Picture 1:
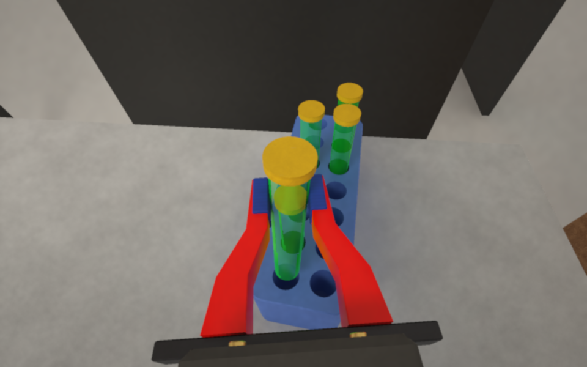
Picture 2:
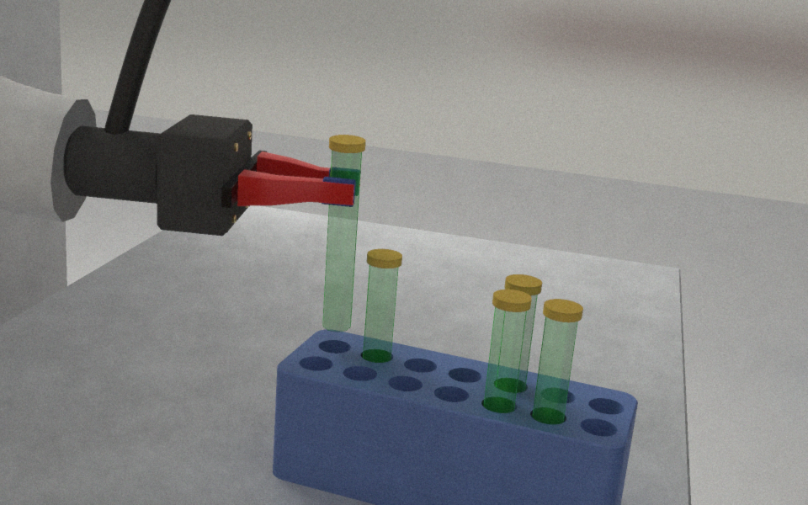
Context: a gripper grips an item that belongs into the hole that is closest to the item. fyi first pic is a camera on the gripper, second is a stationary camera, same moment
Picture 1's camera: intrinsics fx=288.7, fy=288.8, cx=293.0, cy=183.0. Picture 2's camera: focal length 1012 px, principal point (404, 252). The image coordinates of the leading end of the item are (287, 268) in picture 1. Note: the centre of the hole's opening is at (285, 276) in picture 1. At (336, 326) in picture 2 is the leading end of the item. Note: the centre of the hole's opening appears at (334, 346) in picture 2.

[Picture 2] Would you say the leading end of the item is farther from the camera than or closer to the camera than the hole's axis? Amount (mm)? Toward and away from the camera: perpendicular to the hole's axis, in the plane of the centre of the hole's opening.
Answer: Closer, 2 mm
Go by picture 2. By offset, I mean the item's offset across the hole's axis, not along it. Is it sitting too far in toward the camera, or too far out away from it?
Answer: Too far in toward the camera
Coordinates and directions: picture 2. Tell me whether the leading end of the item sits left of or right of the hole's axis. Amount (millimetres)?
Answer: 0 mm
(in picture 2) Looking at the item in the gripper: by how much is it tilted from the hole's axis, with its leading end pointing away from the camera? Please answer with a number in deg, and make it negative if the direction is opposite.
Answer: 2.8
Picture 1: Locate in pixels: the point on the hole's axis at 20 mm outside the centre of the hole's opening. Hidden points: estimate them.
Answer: (284, 266)
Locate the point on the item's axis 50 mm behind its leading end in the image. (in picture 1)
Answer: (287, 238)
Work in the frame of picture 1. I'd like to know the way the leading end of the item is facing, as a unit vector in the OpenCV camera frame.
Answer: [-0.03, 0.60, 0.80]
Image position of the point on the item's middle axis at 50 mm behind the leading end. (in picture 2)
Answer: (340, 253)
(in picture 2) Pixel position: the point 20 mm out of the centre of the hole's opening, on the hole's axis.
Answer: (336, 317)
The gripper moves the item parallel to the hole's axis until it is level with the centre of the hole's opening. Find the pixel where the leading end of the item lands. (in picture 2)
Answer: (335, 347)
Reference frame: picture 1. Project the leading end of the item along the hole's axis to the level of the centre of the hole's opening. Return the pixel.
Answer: (287, 275)
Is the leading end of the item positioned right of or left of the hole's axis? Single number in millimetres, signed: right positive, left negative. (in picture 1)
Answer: 2
